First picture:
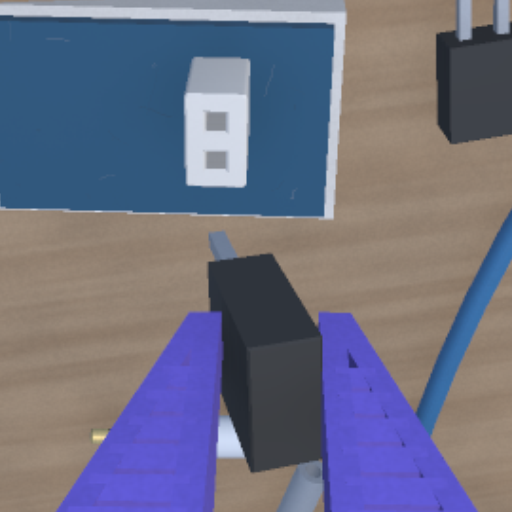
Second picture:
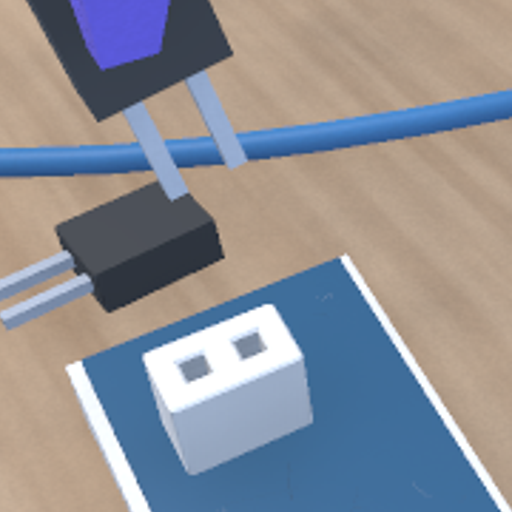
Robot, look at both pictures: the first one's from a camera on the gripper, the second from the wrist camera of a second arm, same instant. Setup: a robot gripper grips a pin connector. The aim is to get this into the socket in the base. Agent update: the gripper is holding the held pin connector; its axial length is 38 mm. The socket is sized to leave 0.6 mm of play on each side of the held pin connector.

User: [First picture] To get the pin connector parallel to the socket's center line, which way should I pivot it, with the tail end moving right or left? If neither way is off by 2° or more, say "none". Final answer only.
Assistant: Left
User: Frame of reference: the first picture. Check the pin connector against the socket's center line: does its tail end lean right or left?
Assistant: Right
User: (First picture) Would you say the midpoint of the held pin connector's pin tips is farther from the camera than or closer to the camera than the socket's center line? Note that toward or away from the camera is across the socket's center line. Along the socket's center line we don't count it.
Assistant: Farther
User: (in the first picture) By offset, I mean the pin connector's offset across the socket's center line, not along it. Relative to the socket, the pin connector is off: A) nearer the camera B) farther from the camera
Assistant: B
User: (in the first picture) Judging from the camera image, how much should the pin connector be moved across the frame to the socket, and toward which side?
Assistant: 2.7 mm toward the left
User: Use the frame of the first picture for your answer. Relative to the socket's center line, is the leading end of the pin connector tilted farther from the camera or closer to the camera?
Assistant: Farther
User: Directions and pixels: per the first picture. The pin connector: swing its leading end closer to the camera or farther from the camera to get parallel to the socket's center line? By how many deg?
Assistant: Closer, 11°
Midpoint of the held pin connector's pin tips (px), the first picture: x=217, y=262
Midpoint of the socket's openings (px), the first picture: x=215, y=142
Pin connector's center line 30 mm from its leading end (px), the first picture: x=269, y=370
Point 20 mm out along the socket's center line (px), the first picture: x=207, y=201
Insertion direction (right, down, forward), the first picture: [0.04, -0.44, 0.90]
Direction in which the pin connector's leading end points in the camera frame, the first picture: [-0.24, -0.29, 0.93]
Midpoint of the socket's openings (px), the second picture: x=222, y=354
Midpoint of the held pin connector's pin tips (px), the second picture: x=206, y=176
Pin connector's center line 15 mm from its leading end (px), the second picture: x=156, y=77
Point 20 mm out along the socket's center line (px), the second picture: x=201, y=262
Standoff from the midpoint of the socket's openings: 32.0 mm
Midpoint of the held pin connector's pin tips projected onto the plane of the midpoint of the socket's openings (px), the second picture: x=239, y=333
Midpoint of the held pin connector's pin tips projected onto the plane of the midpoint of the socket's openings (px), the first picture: x=228, y=159
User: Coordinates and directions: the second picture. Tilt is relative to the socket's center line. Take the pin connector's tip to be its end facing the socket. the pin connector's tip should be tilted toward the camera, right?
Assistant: no
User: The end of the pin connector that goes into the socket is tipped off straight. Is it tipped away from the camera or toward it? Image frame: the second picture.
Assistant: toward
